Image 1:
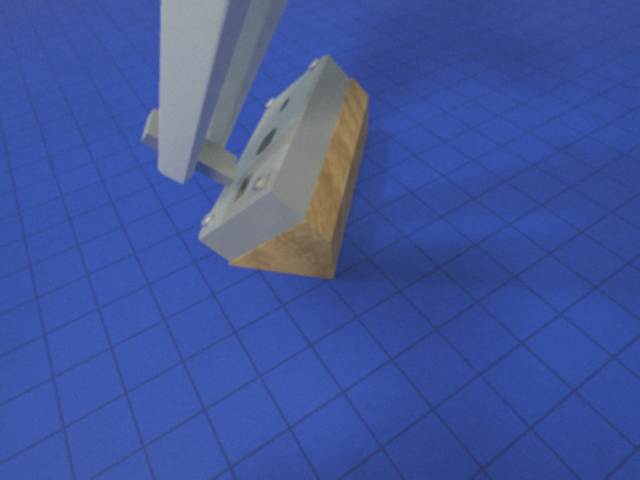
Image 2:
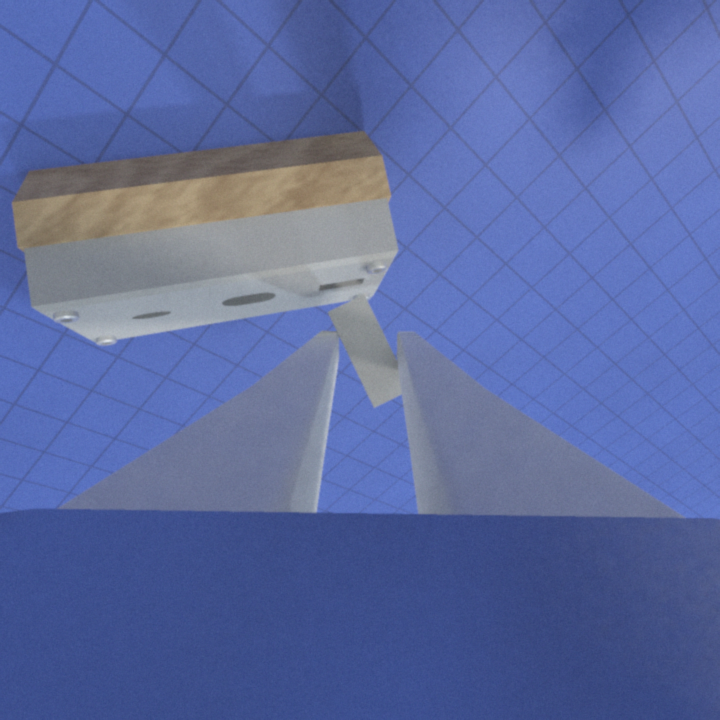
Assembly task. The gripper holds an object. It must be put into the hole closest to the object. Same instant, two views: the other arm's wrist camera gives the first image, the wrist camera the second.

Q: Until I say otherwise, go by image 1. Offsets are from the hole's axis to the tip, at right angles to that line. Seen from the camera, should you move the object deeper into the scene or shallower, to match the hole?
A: Deeper
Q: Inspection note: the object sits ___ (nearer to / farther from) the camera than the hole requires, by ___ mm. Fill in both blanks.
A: Nearer to, 1 mm
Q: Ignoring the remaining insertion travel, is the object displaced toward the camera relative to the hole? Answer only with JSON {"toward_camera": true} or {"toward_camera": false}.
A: {"toward_camera": true}
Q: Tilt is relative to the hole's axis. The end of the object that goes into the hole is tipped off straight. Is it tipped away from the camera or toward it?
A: away
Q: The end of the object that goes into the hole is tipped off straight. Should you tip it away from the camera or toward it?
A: toward
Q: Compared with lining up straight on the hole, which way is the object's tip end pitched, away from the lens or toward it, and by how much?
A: Away from the lens, 10°
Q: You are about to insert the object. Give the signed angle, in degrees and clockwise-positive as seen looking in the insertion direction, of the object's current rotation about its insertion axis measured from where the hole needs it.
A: -8°
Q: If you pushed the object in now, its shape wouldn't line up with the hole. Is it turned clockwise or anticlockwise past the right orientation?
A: It's turned anticlockwise past it.
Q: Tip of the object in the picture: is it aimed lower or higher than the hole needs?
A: higher
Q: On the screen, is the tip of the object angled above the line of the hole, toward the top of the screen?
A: Yes
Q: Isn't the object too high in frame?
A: Yes
